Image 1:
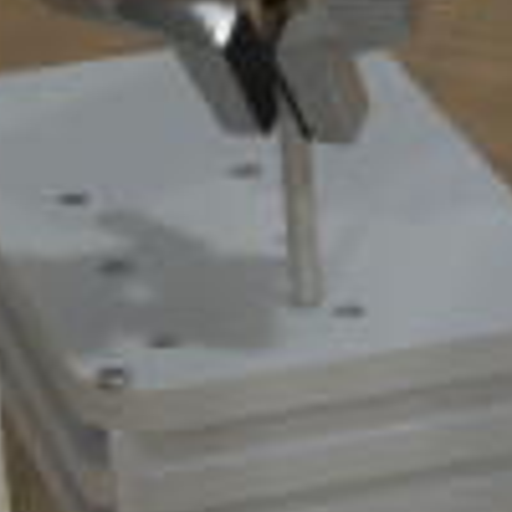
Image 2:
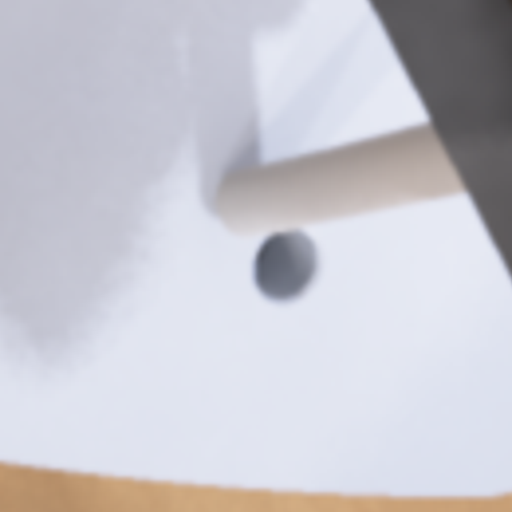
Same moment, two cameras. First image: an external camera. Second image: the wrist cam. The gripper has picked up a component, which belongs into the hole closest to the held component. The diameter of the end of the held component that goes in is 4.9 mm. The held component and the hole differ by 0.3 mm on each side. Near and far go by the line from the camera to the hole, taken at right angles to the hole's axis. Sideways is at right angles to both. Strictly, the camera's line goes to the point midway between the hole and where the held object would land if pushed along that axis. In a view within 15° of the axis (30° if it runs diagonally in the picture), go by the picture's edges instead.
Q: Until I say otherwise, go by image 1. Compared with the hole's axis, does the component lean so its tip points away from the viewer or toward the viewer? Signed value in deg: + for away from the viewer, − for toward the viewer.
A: -22
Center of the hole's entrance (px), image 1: (348, 309)
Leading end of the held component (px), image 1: (306, 300)
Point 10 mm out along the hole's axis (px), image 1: (345, 253)
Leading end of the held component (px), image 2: (243, 204)
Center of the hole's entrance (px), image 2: (288, 264)
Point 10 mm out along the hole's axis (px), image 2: (370, 300)
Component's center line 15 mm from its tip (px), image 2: (399, 168)
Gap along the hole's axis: 1.1 mm
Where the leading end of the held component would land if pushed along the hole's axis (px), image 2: (235, 200)
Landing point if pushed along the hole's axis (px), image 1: (307, 306)

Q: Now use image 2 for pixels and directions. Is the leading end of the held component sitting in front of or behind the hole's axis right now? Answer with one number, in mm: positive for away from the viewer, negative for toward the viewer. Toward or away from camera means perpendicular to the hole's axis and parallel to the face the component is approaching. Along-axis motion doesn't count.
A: -6.5

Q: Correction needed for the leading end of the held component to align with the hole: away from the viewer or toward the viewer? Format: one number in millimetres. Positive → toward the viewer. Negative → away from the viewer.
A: -6.5
